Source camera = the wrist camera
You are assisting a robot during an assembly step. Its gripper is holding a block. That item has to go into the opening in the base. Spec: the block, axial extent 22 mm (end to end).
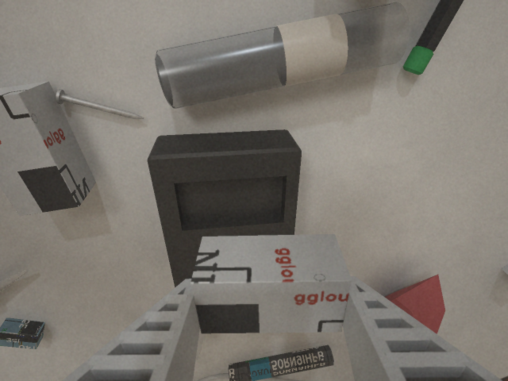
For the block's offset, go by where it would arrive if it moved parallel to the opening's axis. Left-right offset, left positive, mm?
-10.7 mm
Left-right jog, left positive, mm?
10.7 mm
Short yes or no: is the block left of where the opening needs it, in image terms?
No
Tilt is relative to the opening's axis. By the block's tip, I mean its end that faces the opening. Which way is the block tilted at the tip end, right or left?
Right
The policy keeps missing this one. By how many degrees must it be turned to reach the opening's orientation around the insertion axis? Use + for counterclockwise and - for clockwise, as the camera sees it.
-2°
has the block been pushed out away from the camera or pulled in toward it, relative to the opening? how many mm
pushed out away from the camera, 8.8 mm
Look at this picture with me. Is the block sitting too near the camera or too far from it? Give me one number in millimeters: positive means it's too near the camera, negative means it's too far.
-8.8 mm
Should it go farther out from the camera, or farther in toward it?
Farther in toward the camera, 8.8 mm.
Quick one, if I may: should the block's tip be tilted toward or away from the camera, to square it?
Toward
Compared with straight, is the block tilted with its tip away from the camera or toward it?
It's tilted with its tip away from the camera.
